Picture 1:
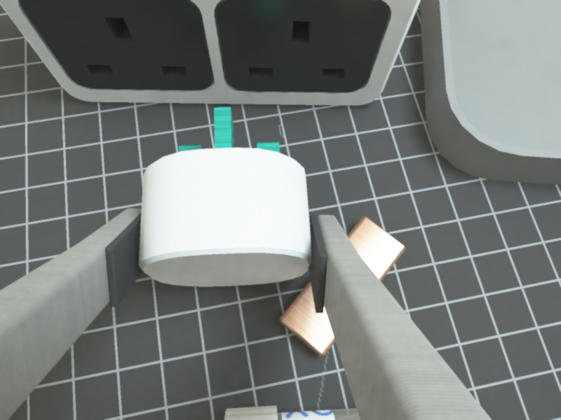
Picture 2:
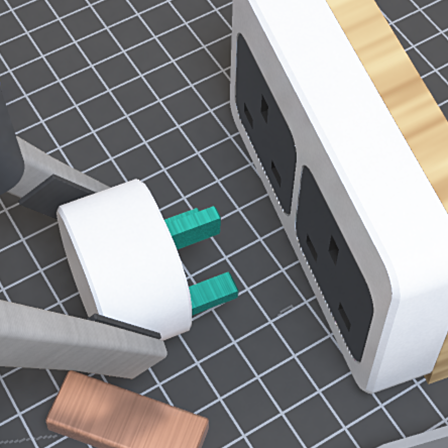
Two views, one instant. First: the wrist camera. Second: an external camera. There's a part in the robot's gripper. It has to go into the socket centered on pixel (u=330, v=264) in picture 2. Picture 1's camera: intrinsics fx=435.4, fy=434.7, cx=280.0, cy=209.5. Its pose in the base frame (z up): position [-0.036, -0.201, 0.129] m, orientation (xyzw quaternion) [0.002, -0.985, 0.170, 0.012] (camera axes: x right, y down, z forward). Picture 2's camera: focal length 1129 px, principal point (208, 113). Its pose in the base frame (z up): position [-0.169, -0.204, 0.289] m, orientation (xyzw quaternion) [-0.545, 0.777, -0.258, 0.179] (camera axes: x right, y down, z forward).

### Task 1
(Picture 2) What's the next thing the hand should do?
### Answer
Swing the part's tail end 3° toward the top of the picture, pivoting on its leading end. Move the part 17 mm toward the bottom of the picture and 11 mm to the near side. Then slide it straight in.
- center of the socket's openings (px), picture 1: (299, 52)
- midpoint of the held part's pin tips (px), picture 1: (226, 129)
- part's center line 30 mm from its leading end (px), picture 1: (228, 237)
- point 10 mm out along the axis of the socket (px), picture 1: (299, 82)
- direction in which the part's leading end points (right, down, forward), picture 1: [-0.05, -0.94, 0.32]
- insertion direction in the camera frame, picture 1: [0.00, -0.94, 0.33]
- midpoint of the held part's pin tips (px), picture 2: (218, 233)
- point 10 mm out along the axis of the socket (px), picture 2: (295, 276)
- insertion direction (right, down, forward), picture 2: [0.94, -0.27, 0.21]
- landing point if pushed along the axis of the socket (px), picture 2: (301, 207)
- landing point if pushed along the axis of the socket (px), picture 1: (230, 55)
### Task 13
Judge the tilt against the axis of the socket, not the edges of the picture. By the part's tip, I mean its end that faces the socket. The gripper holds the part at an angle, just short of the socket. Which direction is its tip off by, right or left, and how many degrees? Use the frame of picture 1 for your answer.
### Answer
Left, 3 degrees
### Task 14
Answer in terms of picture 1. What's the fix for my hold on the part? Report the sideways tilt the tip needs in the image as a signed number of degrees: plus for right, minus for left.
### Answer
3°
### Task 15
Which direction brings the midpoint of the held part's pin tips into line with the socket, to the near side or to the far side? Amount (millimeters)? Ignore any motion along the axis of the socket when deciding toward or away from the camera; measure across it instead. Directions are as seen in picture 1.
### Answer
near side, 2 mm
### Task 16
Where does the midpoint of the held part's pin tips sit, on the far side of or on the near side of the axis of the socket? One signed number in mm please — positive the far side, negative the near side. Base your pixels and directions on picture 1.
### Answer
+2
